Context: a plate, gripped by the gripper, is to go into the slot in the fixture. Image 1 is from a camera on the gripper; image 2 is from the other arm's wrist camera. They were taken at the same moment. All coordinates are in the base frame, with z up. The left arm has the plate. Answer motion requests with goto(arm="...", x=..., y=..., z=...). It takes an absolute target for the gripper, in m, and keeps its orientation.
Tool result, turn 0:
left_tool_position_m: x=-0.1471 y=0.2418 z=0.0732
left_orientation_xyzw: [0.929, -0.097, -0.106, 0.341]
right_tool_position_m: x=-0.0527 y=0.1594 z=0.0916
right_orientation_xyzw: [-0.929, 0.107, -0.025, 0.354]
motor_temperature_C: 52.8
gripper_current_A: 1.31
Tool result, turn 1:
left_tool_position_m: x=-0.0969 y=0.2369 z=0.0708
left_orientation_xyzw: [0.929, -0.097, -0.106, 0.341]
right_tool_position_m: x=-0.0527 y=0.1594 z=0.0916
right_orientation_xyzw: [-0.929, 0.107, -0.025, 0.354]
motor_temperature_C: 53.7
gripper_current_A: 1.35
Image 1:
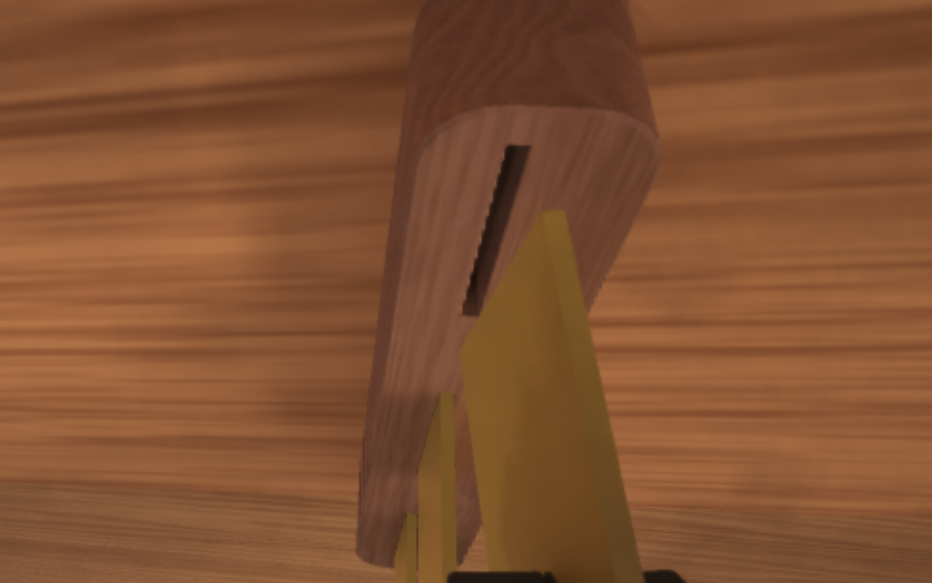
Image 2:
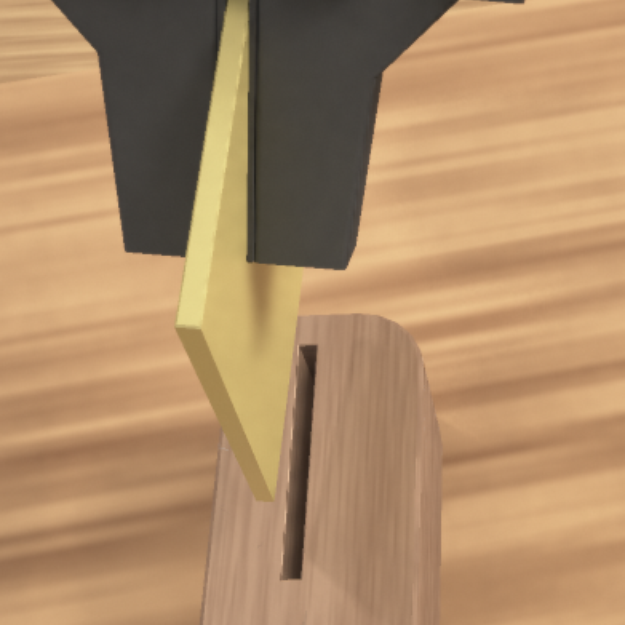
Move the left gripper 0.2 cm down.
goto(arm="left", x=-0.0969, y=0.2369, z=0.0688)

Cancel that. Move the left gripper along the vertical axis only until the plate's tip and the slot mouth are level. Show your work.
Now at x=-0.0969 y=0.2369 z=0.0708
Move by x=0.0000 y=0.0000 z=-0.0117
x: -0.0969 + 0.0000 = -0.0969
y: 0.2369 + 0.0000 = 0.2369
z: 0.0708 - 0.0117 = 0.0591
Final answer: goto(arm="left", x=-0.0969, y=0.2369, z=0.0591)
